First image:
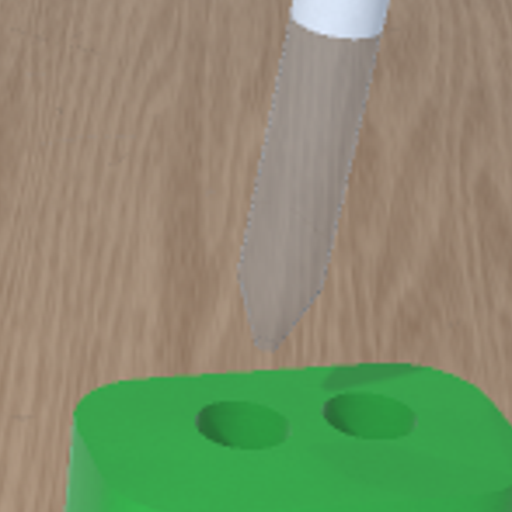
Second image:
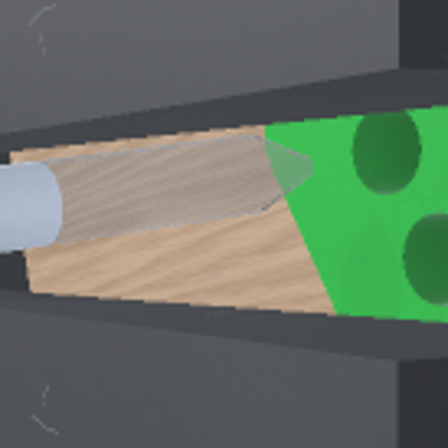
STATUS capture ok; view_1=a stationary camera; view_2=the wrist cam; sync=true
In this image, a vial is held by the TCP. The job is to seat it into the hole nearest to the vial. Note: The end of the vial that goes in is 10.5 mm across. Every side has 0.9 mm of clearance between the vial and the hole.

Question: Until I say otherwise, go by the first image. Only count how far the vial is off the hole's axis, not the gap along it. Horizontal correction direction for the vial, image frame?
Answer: left
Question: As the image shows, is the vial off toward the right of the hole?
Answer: Yes
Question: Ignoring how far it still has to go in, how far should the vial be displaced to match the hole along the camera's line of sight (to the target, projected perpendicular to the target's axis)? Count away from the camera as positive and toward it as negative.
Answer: +1.8 mm
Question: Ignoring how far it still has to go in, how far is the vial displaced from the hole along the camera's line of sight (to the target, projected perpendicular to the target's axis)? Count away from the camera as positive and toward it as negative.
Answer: -1.8 mm
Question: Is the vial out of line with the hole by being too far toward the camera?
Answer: Yes
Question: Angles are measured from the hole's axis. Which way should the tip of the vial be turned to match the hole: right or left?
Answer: Right
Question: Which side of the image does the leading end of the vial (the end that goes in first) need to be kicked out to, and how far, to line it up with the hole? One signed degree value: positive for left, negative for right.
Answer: -4°
